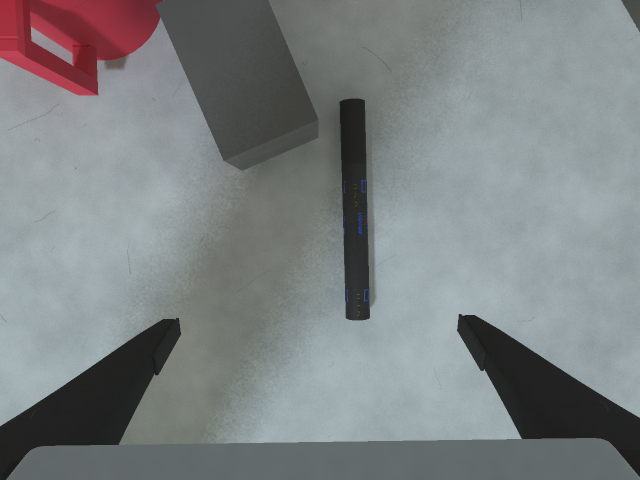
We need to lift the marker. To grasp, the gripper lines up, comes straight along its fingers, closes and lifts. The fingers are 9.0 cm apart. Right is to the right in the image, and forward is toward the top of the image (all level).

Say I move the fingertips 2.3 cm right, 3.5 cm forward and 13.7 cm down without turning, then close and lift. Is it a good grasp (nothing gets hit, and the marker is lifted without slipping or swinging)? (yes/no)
no

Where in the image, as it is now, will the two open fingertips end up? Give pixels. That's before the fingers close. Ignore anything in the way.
(284, 214) and (426, 213)

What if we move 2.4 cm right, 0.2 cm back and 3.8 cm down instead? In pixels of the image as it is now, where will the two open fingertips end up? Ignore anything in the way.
(268, 305) and (486, 302)

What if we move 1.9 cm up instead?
(158, 344) and (479, 339)

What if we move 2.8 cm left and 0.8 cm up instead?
(79, 332) and (373, 328)

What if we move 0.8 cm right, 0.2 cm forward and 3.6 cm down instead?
(226, 297) and (448, 294)

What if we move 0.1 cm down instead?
(181, 325) and (456, 321)

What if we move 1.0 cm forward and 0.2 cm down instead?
(181, 293) and (456, 290)

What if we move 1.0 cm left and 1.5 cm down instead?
(165, 315) and (417, 311)
